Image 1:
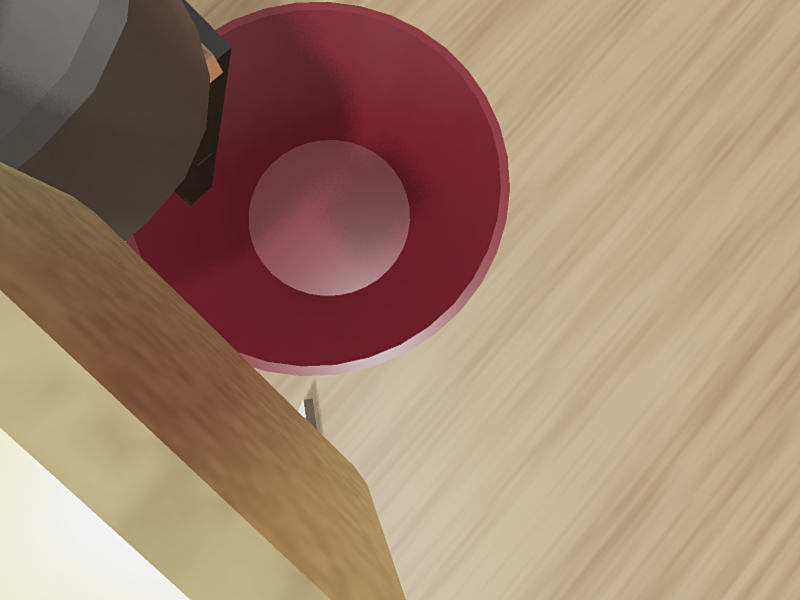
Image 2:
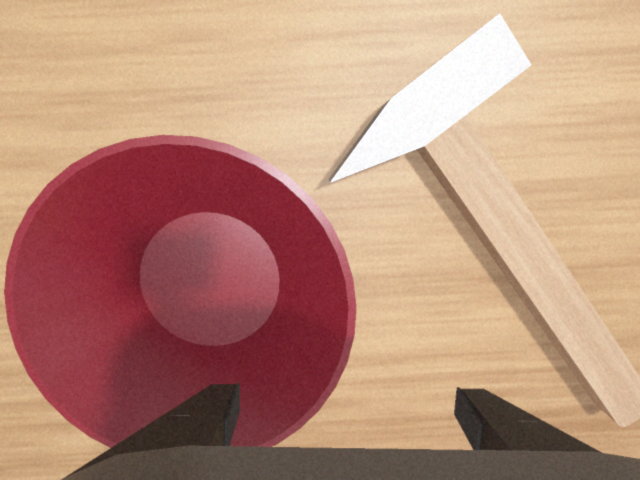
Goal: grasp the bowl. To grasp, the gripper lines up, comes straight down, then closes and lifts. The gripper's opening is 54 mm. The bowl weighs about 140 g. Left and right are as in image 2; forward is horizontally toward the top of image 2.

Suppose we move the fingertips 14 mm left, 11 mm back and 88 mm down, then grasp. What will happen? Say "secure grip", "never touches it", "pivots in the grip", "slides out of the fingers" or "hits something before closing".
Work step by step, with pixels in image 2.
Open fingertips: [243, 310] and [360, 313]
Their height above the table: 38 mm
Way in: clear.
The fingers overlap it by 14 mm from their tips.
Width at the pads: 13 mm
Once gripped, the pads press on it about 20° from head-on.
Weight: about 140 g
Center of mass: [200, 292], 70 mm horizontally from the middle of where it's gripped
That's more twist than the pads can resist.
Answer: pivots in the grip
